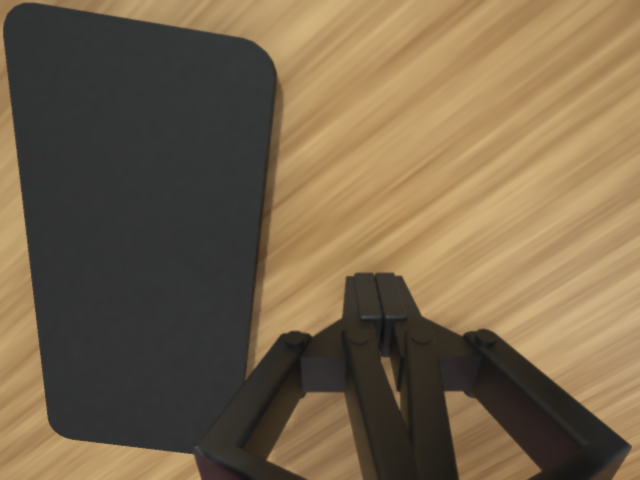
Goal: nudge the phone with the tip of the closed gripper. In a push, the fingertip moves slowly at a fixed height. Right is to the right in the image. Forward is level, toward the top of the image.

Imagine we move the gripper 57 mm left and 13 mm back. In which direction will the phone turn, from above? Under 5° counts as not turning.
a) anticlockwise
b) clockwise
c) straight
b
